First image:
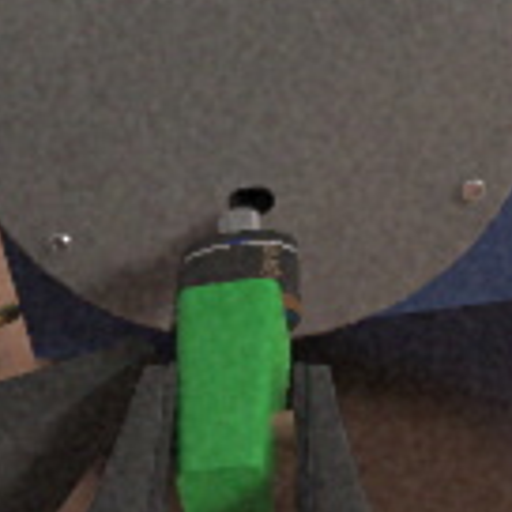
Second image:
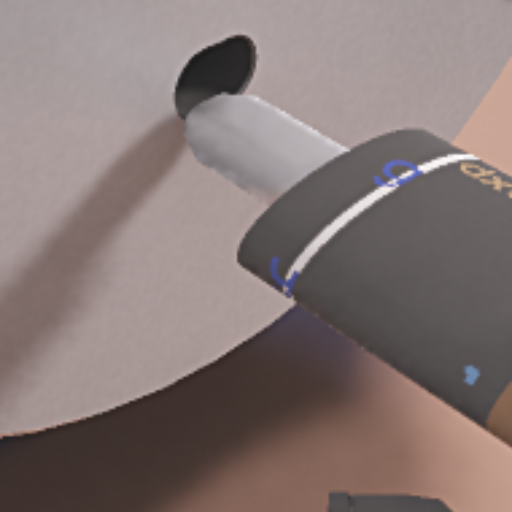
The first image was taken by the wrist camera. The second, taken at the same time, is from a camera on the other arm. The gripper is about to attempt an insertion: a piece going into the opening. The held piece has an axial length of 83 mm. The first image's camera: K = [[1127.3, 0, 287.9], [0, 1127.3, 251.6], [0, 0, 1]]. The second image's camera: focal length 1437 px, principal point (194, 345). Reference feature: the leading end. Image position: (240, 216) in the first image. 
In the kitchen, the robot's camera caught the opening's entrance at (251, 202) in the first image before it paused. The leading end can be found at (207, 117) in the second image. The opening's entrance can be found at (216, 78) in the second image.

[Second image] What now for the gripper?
Shift the piece 3.0 mm up in the image and 0.5 mm away from the camera. Then push it straight in.

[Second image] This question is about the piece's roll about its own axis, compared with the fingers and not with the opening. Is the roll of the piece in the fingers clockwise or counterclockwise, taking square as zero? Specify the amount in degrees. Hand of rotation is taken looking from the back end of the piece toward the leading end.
Counterclockwise, 8.8°
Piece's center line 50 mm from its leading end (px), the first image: (233, 358)
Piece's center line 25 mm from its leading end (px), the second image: (451, 264)
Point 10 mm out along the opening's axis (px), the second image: (306, 130)
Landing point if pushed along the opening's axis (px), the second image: (194, 109)
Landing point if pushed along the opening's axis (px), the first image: (240, 212)

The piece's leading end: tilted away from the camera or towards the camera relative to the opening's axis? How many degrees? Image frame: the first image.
0.0°
